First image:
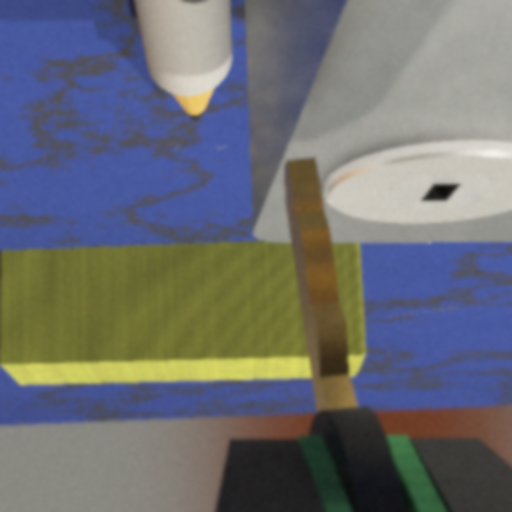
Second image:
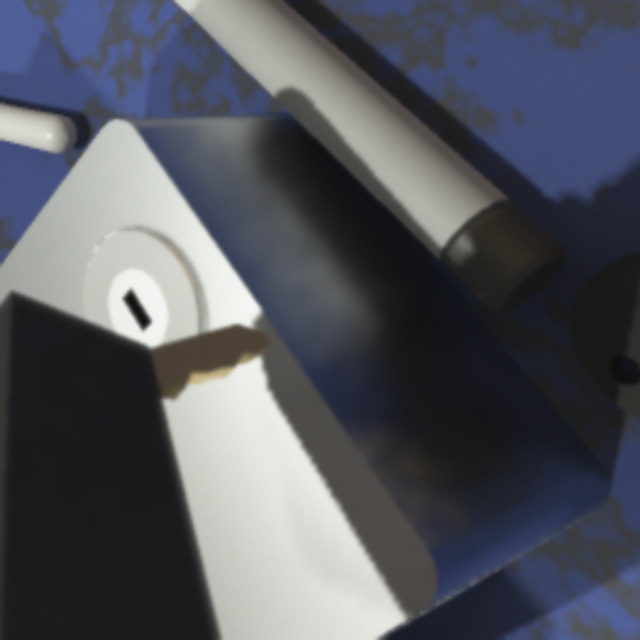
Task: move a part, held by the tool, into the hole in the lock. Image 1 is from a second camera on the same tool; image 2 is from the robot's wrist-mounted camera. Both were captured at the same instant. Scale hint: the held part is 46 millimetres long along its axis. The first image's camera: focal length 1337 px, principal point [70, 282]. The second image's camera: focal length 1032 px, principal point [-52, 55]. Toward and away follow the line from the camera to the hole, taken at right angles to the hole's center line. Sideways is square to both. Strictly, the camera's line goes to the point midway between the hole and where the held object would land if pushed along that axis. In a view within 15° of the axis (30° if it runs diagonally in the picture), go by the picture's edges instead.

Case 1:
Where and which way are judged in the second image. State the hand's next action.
Tilt the part's tail end 2° toward the top of the picture and 6° nearer to the camera, pivoting on its leading end. Shift the part 8.0 mm toward the top of the picture and 23.0 mm further from the camera. Then slide it straight in.
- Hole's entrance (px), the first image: [440, 192]
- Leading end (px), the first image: [299, 161]
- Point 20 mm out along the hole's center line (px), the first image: [453, 375]
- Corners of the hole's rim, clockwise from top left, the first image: [433, 183], [462, 182], [446, 200], [419, 200]
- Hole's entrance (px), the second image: [137, 309]
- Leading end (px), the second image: [262, 343]
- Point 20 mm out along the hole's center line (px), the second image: [35, 330]
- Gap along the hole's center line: 2.2 mm
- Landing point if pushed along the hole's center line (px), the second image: [273, 340]
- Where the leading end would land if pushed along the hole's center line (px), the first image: [298, 139]
